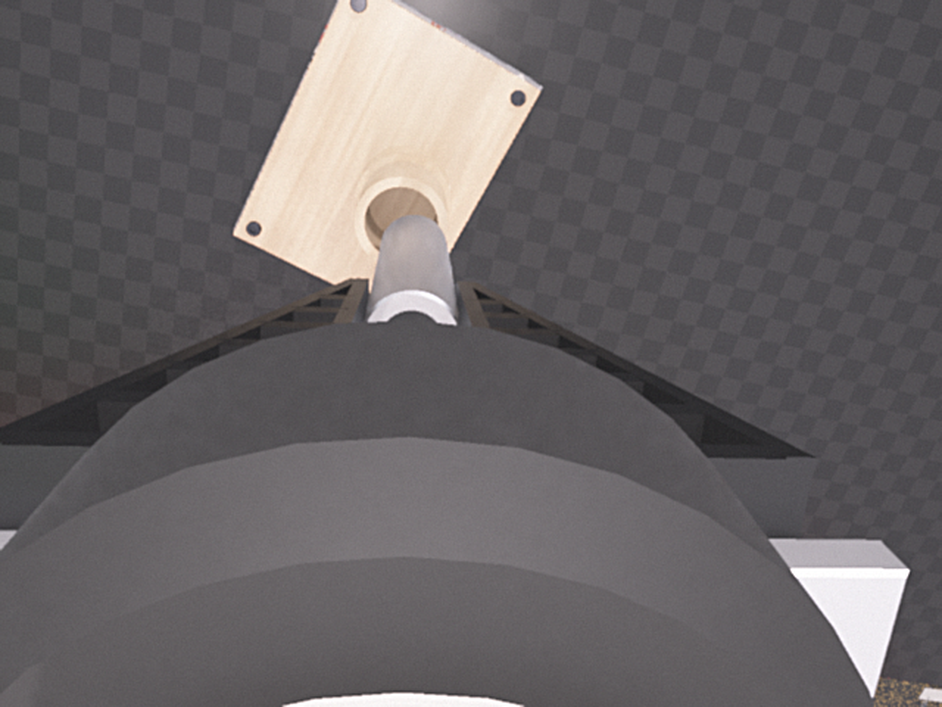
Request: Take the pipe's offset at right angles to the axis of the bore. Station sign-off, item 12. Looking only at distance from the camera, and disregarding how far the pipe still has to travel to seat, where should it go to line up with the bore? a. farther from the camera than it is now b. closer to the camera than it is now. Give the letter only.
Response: b
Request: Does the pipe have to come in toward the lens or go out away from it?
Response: in
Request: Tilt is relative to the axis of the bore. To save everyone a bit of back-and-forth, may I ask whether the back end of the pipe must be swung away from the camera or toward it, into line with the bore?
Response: Away
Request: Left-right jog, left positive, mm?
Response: 4 mm
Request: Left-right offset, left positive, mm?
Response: -4 mm
